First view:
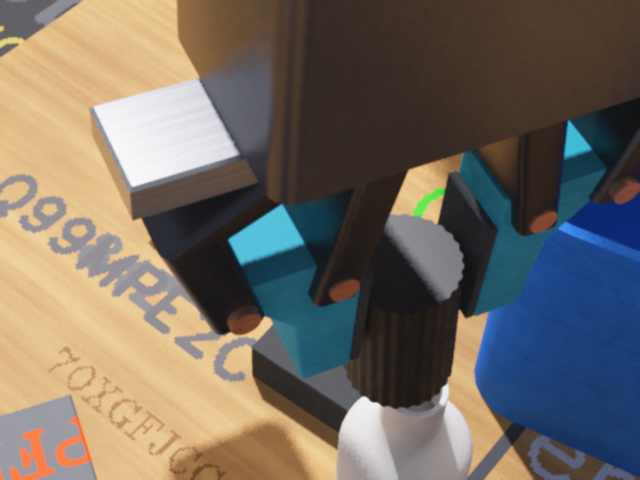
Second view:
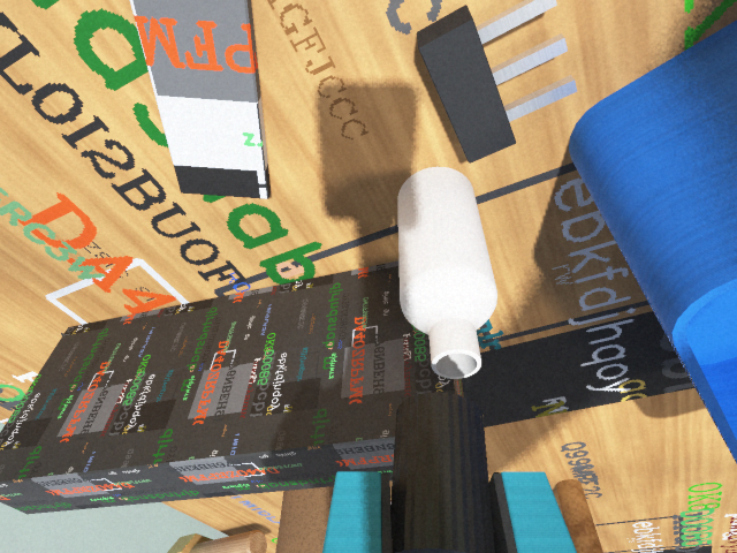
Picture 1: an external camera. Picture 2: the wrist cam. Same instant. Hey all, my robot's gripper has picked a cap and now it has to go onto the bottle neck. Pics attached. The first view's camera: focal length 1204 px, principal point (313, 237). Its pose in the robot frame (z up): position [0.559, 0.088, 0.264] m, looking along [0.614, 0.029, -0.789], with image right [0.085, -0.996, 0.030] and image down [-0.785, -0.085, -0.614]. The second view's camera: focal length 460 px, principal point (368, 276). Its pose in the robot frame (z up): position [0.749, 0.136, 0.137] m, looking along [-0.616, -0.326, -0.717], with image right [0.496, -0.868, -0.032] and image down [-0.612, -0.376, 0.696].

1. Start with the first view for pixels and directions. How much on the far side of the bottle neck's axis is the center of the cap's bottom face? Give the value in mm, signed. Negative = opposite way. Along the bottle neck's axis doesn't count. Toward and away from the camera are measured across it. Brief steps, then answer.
The first view: leading end at (398, 360), bottle neck at (416, 388)
The second view: leading end at (439, 415), bottle neck at (456, 365)
Let g be the gap along the axis, d the offset away from the first view's camera, and s the offset to the right in the first view
s ≈ -4.1 mm
In the first view it looks 4.2 mm out along the axis: 0.52 g + 0.85 d + 0.01 s = 4.2
In the second view it looks 10.7 mm out along the axis: 0.82 g - 0.38 d + 0.42 s = 10.7
Solving: g = 13.6 mm, d = -3.3 mm
Answer: -3.3
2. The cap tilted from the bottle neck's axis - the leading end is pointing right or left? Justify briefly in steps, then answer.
Leading end at (398, 360)
20 mm back along its center line: (400, 297)
If it were straight, that would be at (408, 294)
The difference has a component of 7.3 px left
At about 6.16 px/mm, that's 7.3 / 6.16 = 1.2 mm
Its rear end leans asin(1.2 / 20) = 3° that way, so its leading end points right
Answer: right
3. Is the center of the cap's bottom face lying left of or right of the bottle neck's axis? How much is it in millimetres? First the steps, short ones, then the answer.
Leading end at (398, 360), bottle neck at (416, 388)
Gap along the axis ≈ 13.6 mm
Pushed straight on, it lands at (391, 399)
Its miss has a component of 22.4 px left
Scale that way ≈ 5.41 px/mm
Offset = 22.4 / 5.41 = 4.1 mm
Answer: left, 4.1 mm
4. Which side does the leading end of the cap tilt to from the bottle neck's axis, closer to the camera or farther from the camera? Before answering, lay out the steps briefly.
If it were straight, the cap would be seen about 33° from end-on
It's seen about 31° from end-on
Its rear end leans 33 - 31 = 2° closer to the camera, so its leading end points farther from the camera
Answer: farther
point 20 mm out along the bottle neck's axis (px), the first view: (427, 329)
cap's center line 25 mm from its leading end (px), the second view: (440, 537)
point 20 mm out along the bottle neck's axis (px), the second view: (466, 443)
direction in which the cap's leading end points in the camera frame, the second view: [0.10, -0.69, 0.72]
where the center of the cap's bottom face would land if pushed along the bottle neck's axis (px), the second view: (434, 365)
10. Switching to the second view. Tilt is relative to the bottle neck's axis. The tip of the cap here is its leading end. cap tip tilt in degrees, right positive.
4
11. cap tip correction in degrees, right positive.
-4
